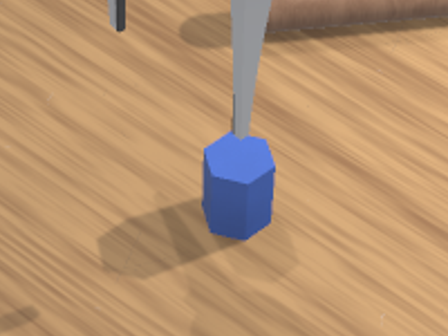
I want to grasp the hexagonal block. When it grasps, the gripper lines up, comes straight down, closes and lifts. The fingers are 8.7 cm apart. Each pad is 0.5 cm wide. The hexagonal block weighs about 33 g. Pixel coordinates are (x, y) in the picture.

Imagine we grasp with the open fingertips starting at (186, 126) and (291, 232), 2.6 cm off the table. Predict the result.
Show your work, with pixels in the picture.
Way in: clear.
The fingers overlap it by 1.6 cm from their tips.
Width at the pads: 3.1 cm
Once gripped, the pads press on it about 5° from head-on.
Weight: about 33 g
Center of mass: (237, 186), 0.0 cm horizontally from the middle of where it's gripped
The pads can hold that.
Answer: It's held firmly, and lifts cleanly.
